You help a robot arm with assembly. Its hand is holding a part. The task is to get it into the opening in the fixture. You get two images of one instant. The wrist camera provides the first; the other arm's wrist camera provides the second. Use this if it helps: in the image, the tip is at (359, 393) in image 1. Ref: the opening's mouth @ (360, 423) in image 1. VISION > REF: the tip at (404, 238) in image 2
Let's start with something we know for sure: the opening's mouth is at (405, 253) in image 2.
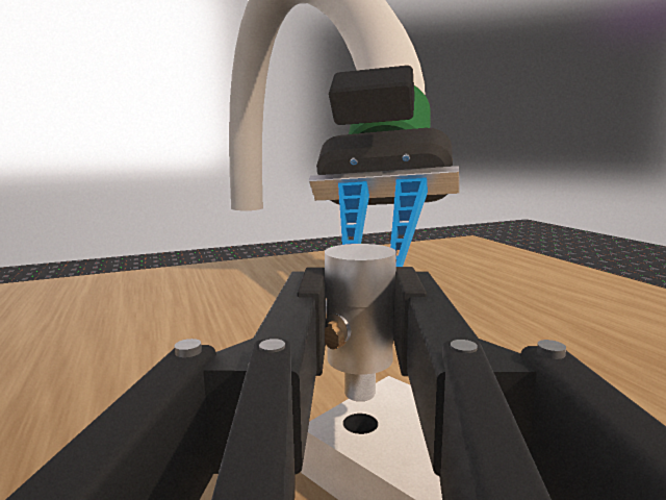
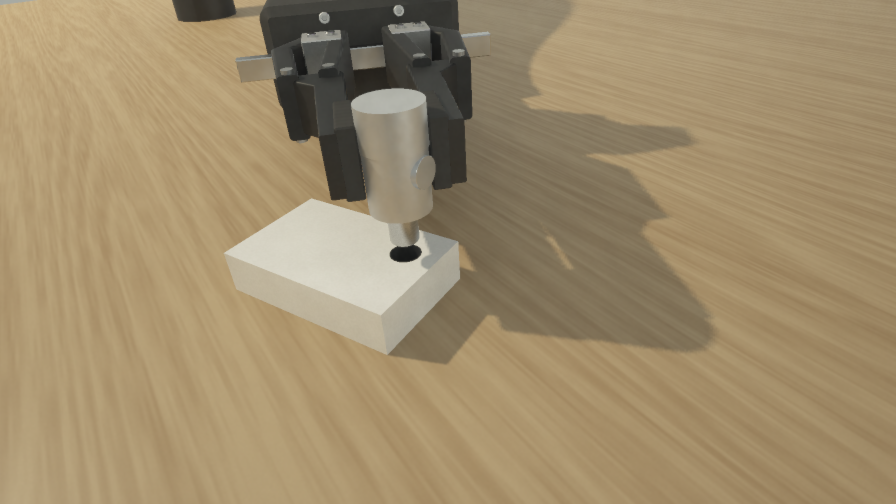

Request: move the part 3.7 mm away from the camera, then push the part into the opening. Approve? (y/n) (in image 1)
No. That move goes the wrong way. Shift the part 3.7 mm towards the camera. Then slide it straight in.
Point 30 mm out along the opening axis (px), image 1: (360, 333)
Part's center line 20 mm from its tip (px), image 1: (360, 334)
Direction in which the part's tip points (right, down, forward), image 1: [0.01, 0.97, 0.23]
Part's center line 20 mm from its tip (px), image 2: (398, 184)
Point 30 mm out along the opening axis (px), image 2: (396, 173)
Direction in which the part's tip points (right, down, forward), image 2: [0.05, 0.82, 0.56]
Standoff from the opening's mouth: 8.0 mm
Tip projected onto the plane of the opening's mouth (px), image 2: (407, 259)
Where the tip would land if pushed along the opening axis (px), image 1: (359, 416)
